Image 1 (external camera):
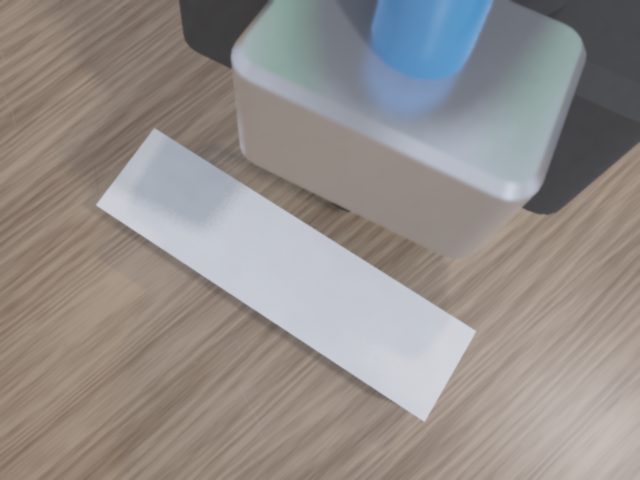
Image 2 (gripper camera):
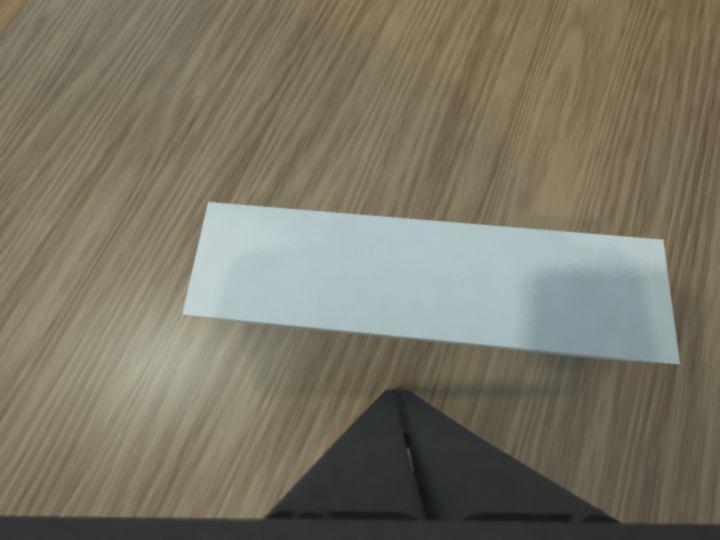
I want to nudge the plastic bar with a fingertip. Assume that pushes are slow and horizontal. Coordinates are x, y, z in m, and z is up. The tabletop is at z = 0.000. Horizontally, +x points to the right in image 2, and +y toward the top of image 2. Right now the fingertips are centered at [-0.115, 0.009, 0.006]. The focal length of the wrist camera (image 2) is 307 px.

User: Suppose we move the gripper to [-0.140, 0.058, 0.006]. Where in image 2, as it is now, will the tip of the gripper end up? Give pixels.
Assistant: [329, 259]

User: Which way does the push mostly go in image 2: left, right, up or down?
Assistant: up

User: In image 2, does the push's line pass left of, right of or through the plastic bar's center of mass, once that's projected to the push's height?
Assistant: Left of it

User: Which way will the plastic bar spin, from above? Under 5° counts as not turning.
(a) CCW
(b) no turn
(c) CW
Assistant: c
